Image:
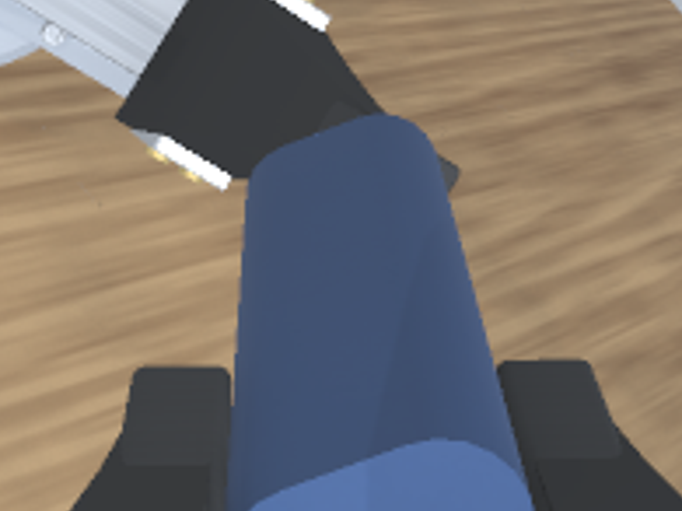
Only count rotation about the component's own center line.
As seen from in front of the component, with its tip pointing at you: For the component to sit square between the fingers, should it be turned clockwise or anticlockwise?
Anticlockwise
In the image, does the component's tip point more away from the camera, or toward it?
Away
